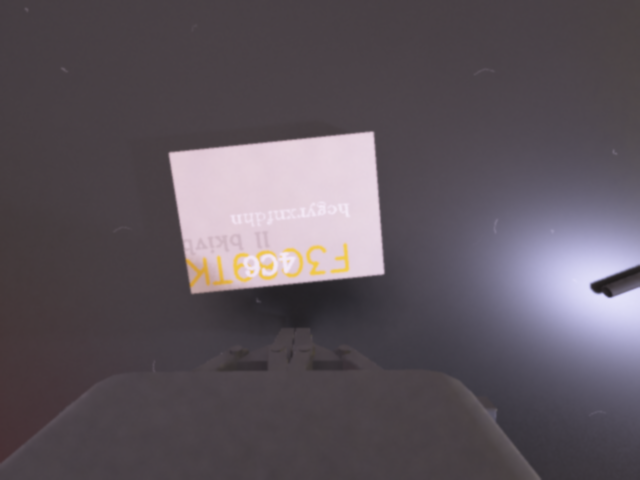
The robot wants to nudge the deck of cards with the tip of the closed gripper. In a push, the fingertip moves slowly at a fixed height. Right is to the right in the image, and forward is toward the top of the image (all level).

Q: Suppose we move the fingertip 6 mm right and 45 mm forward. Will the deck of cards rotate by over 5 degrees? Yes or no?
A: Yes
